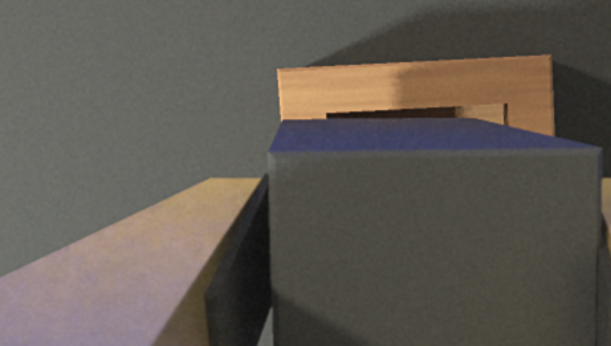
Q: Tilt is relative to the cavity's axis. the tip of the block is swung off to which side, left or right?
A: left
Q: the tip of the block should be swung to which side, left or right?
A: right
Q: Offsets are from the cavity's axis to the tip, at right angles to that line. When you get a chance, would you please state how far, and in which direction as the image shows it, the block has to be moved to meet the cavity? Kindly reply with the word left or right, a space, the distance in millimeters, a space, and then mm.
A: right 4.6 mm
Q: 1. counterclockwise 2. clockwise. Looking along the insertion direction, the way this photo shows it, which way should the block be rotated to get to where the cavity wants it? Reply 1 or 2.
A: 1
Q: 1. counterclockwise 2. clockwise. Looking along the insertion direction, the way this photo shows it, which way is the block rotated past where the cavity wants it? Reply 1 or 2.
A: 2
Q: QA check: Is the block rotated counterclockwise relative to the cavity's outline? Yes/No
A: No
